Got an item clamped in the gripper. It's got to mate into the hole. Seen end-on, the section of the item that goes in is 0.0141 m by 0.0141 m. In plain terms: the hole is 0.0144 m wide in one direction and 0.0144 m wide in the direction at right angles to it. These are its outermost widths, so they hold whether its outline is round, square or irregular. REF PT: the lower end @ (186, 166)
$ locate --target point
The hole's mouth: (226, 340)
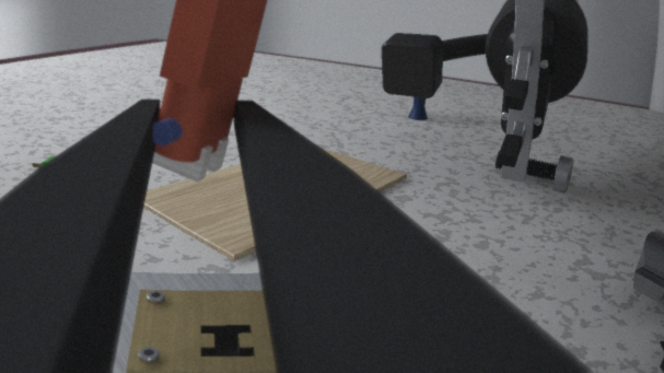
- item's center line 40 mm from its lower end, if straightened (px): (187, 9)
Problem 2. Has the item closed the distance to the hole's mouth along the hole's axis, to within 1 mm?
no
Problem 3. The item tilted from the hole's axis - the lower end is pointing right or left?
left
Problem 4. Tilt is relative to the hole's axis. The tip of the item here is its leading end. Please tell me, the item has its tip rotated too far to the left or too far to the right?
Too far to the left.
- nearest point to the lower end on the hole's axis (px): (232, 181)
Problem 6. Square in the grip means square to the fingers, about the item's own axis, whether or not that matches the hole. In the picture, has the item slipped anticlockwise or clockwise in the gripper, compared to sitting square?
clockwise
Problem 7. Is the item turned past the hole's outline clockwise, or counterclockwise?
clockwise
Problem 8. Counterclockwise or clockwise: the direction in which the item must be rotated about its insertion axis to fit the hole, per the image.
counterclockwise
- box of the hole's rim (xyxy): [200, 324, 254, 356]
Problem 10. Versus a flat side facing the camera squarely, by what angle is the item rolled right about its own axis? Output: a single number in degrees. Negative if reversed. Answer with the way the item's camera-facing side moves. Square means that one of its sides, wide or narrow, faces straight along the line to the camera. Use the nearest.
-23
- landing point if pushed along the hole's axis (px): (185, 319)
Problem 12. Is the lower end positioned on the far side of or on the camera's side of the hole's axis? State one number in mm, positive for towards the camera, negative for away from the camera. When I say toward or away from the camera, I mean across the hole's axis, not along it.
-10
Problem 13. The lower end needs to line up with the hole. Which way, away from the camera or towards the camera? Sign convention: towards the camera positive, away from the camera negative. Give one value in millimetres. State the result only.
+10
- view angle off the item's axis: 69°
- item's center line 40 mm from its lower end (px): (222, 13)
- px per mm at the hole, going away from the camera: 2.2
